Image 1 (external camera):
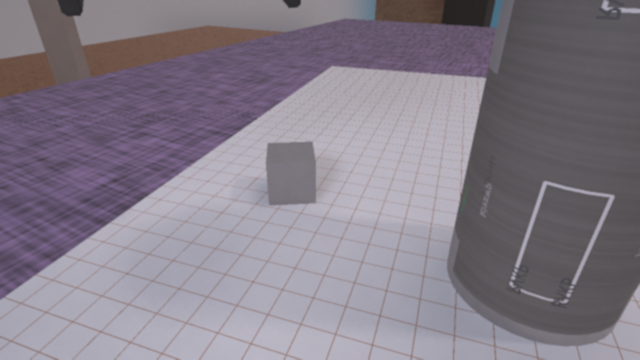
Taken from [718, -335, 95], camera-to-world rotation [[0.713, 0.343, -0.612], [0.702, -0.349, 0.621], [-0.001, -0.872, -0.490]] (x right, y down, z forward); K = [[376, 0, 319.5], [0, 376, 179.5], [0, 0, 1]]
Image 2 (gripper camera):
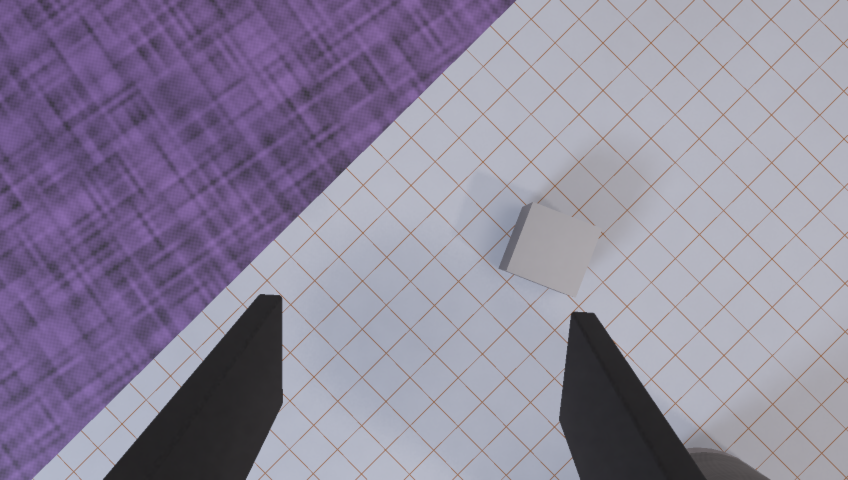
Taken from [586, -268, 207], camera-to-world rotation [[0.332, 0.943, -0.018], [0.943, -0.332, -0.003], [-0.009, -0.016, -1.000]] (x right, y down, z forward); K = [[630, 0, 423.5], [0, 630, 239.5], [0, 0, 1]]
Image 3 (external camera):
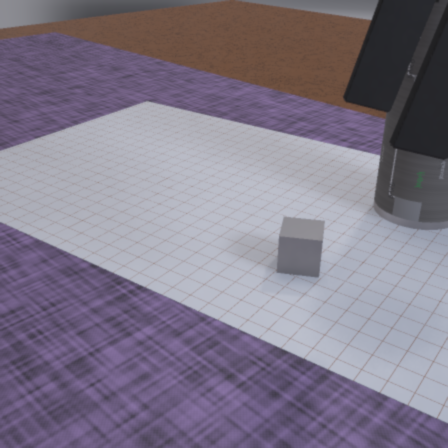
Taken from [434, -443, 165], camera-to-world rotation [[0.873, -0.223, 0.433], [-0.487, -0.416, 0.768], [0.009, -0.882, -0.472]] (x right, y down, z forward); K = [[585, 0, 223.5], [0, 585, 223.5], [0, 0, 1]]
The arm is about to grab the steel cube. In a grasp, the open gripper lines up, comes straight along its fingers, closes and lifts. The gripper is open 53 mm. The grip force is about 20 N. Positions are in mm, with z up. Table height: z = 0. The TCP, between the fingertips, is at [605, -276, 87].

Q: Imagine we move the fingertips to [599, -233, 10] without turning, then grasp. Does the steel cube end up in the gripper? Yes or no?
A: Yes
